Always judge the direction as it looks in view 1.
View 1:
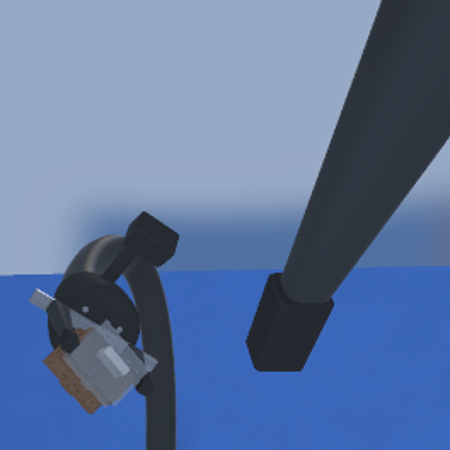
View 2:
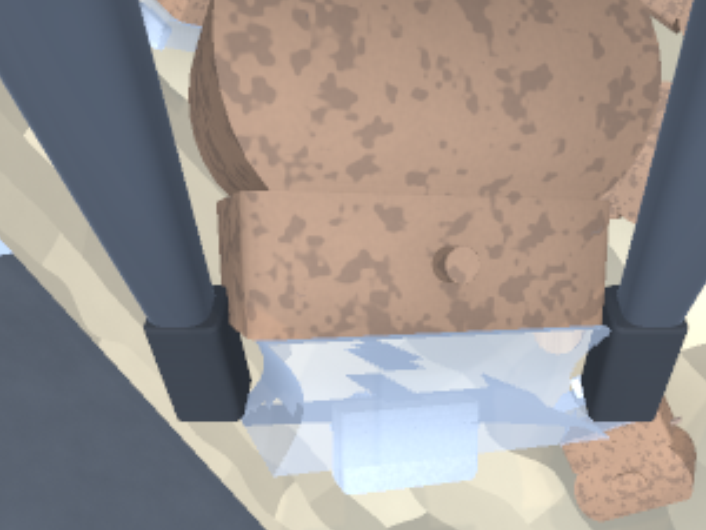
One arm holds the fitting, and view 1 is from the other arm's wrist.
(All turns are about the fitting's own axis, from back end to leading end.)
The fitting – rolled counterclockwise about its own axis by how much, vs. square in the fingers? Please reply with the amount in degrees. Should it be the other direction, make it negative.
-21

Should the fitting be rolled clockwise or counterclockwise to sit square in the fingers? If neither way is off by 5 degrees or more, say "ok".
Counterclockwise
